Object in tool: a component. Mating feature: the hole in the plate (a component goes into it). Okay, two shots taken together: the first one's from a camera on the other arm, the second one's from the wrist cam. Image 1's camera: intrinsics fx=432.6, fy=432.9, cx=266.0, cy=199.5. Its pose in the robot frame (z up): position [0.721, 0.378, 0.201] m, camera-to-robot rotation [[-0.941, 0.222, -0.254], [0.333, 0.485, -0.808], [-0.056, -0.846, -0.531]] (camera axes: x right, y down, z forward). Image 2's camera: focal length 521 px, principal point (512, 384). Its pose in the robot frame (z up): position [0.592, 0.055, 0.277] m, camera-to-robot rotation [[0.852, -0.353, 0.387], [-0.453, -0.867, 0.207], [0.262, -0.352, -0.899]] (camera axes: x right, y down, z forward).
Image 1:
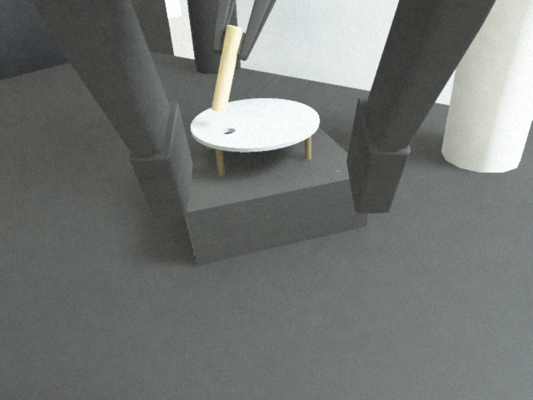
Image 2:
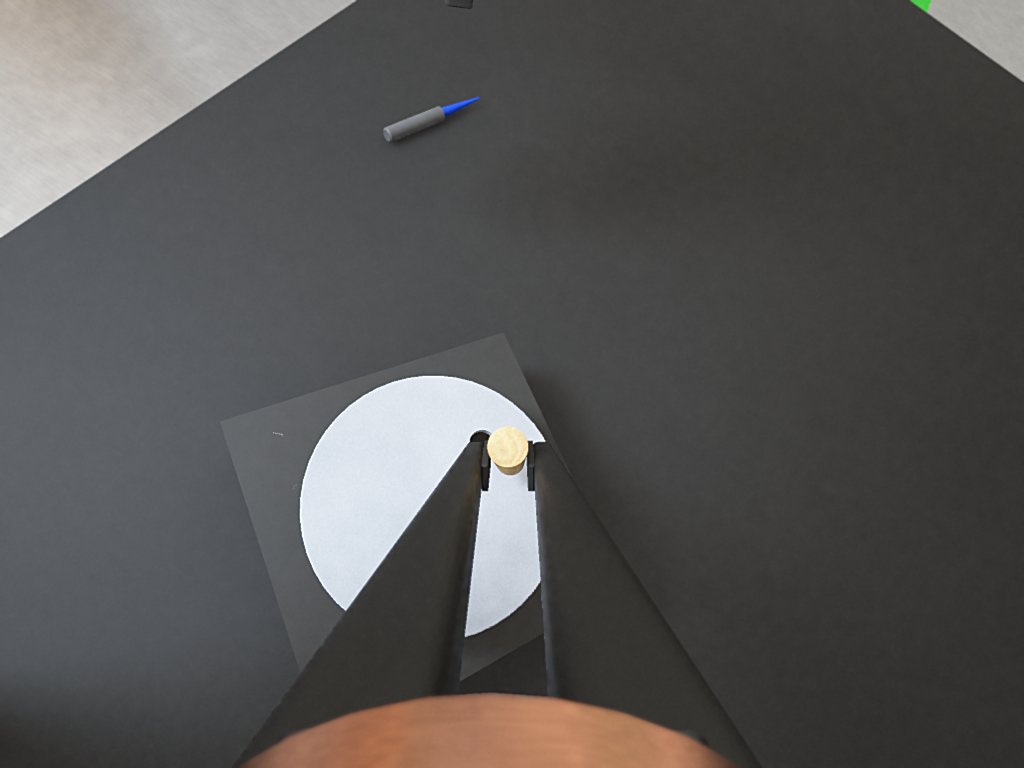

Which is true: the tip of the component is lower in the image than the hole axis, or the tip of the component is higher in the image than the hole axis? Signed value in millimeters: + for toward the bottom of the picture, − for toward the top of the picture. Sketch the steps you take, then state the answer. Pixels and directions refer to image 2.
Lower end at (510, 461), hole at (483, 443)
Gap along the axis ≈ 12.5 mm
Pushed straight in, it lands at (502, 467)
Its miss has a component of 23.2 px toward the bottom of the picture
Scale that way ≈ 2.42 px/mm
Offset = 23.2 / 2.42 = 9.6 mm
=> 9.6
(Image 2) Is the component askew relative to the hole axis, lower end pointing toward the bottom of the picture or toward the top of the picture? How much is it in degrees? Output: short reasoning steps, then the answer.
Lower end at (510, 461)
50 mm back along its center line: (508, 449)
If it were straight, that would be at (554, 424)
The difference has a component of 26.7 px toward the bottom of the picture
At about 3.32 px/mm, that's 26.7 / 3.32 = 8.0 mm
Its back end leans asin(8.0 / 50) = 9° that way, so its lower end points toward the top of the picture
=> 9° up
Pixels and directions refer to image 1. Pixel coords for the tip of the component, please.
(218, 110)
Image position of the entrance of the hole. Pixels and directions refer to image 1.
(228, 131)
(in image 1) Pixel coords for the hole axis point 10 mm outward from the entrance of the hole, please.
(226, 118)
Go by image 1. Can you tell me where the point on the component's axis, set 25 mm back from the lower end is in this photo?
(225, 77)
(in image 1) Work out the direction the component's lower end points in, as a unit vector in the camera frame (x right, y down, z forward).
[-0.23, 0.88, 0.41]
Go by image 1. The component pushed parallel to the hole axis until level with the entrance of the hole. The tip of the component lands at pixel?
(220, 125)
